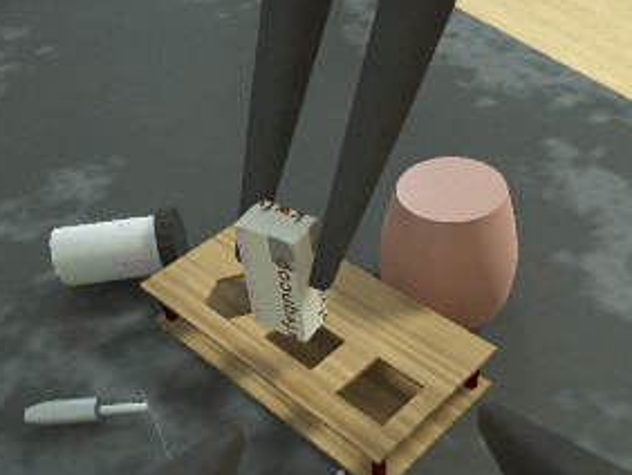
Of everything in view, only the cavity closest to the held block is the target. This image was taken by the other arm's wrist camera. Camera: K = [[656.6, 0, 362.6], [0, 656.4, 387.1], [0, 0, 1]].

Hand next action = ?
Turn the held block 13° clockwise, as seen from its tail end. Shift the held block 3.3 mm to the right and 2.8 mm further from the camera. Then guide it straight in.

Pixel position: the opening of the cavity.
(304, 339)

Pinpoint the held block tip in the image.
(291, 319)

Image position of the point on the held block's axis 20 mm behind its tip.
(284, 276)

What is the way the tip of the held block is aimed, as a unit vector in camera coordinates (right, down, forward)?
[0.02, 0.62, 0.78]

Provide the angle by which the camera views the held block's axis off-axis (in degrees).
45°

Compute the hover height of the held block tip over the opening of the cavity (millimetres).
13.7 mm

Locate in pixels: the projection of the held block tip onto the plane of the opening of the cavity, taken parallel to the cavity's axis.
(296, 346)
